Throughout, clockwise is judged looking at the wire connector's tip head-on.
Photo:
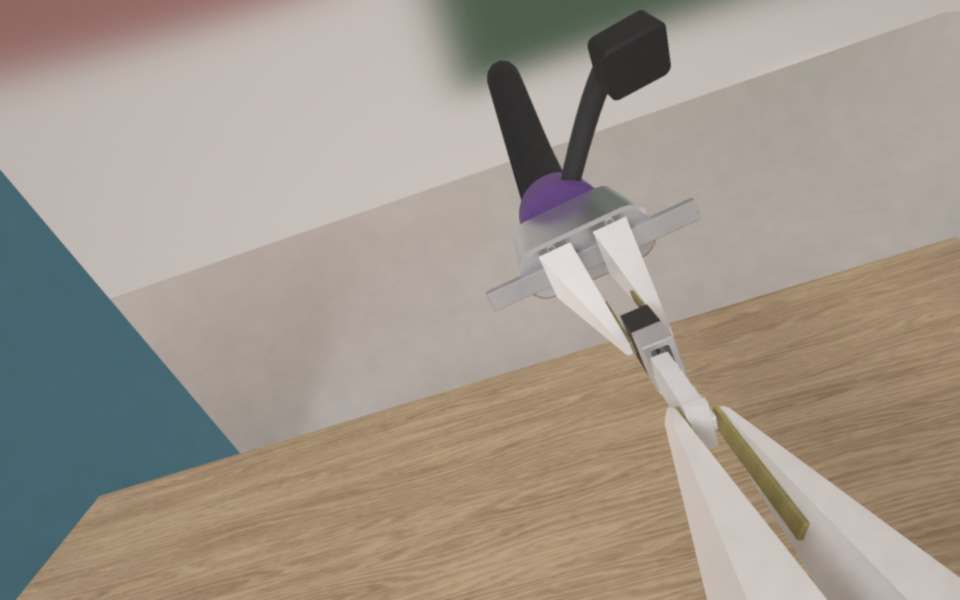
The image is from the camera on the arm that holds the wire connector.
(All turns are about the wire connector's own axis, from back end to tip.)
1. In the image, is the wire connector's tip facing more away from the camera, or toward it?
away

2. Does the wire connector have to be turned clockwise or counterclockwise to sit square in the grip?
counterclockwise

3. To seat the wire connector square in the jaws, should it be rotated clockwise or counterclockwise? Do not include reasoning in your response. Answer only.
counterclockwise
